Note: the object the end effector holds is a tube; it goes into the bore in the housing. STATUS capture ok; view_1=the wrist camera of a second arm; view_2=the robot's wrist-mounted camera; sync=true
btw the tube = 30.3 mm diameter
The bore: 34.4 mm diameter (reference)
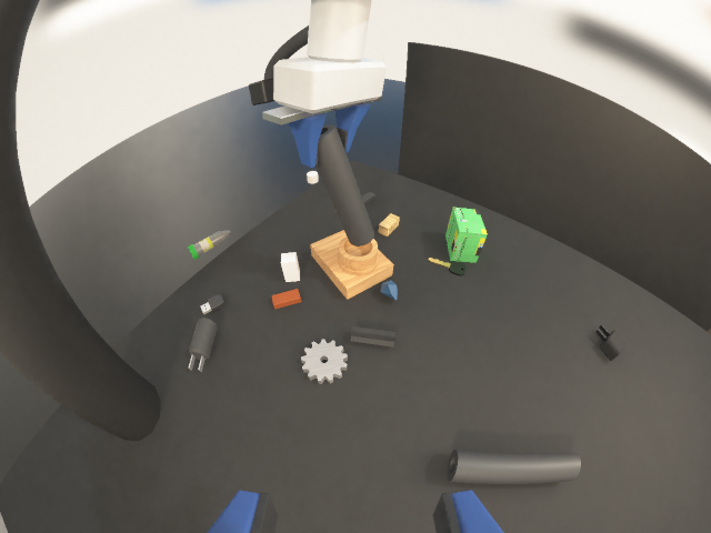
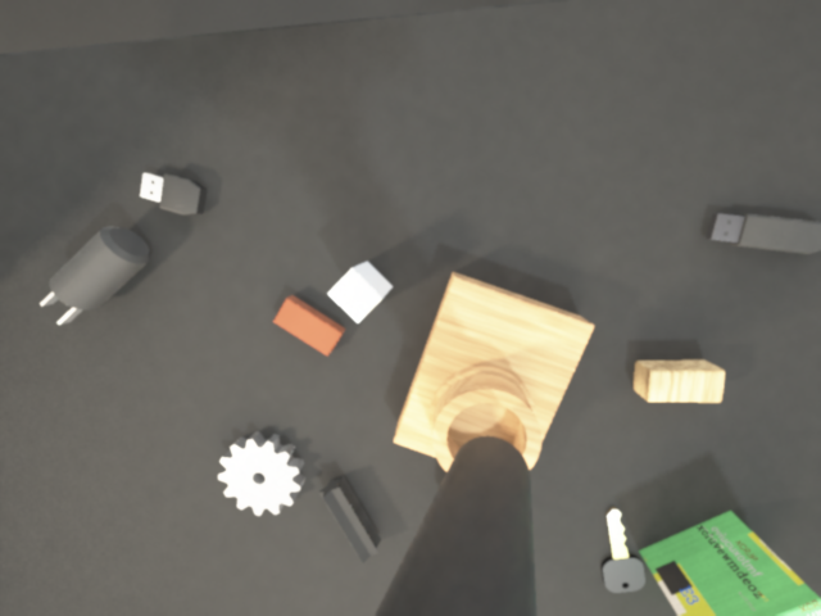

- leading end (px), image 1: (361, 236)
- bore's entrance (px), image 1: (358, 246)
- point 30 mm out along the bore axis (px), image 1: (358, 226)
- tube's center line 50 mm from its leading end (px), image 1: (348, 202)
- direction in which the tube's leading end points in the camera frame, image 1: [0.29, 0.63, 0.72]
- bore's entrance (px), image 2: (486, 440)
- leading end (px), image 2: (490, 475)
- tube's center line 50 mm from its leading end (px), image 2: (475, 542)
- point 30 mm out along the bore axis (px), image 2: (495, 482)
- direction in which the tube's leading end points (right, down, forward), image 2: [0.27, 0.03, 0.96]
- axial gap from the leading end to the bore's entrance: 18.1 mm
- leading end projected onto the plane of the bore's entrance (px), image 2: (485, 450)
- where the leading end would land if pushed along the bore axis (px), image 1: (361, 248)
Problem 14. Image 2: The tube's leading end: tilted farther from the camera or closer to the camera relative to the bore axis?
farther
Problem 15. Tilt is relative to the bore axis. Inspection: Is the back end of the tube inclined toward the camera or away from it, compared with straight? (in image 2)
The back end is inclined 15° toward the camera.
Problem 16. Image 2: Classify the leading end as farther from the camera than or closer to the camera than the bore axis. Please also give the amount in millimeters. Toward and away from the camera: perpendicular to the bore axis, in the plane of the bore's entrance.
farther, 4.7 mm
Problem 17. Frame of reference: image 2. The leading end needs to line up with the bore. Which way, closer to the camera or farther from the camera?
closer
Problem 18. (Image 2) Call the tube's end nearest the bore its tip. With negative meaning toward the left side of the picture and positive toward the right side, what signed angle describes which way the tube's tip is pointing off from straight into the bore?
+8°
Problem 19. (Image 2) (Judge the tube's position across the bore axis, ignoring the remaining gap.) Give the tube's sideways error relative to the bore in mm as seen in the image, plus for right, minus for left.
-1.3 mm
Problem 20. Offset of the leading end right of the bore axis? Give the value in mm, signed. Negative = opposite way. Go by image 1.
3.8
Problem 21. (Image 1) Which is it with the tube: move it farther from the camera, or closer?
Move it farther from the camera, 3.1 mm.
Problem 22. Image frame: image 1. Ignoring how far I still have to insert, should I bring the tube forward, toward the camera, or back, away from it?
I should bring it back.
